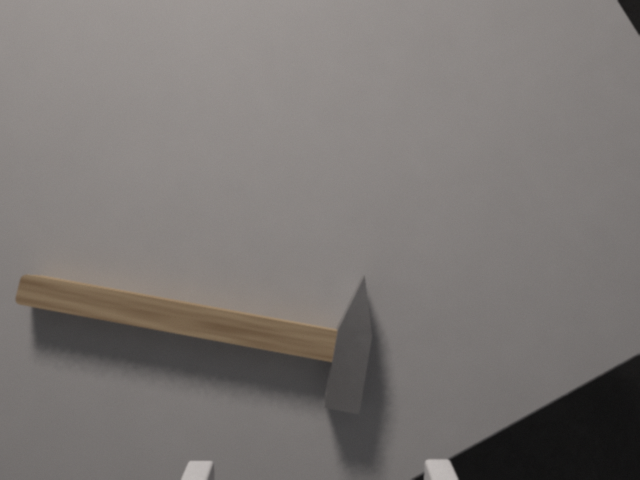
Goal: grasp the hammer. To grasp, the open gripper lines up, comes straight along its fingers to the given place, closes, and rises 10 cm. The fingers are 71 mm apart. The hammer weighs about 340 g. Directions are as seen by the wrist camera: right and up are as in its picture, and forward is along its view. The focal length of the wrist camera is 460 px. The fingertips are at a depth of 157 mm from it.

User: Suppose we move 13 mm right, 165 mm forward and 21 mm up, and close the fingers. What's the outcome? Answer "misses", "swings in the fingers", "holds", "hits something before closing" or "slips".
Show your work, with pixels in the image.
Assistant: Open fingertips: [287, 325] and [388, 324]
Their height above the table: 6 mm
Way in: a finger hits the hammer at [275, 339].
Answer: hits something before closing

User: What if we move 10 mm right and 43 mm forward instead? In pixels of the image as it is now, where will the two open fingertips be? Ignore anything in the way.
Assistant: [260, 426] and [423, 425]

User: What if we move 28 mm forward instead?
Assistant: [231, 441] and [407, 440]

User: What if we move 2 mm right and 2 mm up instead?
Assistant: [221, 471] and [429, 470]

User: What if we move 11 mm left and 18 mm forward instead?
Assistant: [196, 452] and [382, 451]

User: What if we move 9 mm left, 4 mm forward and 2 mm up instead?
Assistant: [193, 466] and [396, 465]

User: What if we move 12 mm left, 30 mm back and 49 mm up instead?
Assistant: [146, 354] and [402, 353]
